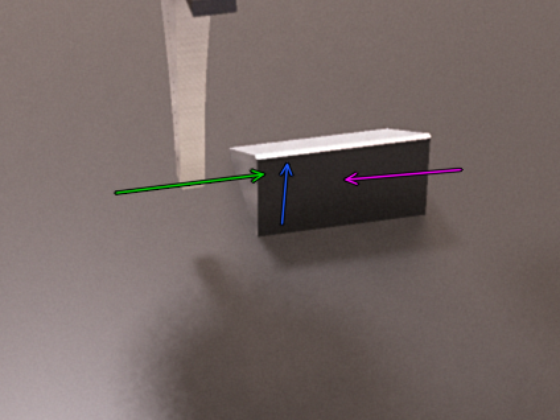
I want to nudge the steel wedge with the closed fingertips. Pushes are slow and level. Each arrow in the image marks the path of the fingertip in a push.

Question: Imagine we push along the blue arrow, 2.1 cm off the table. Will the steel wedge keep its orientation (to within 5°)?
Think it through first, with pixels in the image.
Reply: The push goes from (282, 224) to (287, 164).
In the image, it goes mostly up.
The center of mass is at (330, 169). Projected to the push's height, it's at (330, 141).
The push's line passes left of the center of mass.
Pushing up, left of the center of mass, turns it clockwise.
Answer: No.
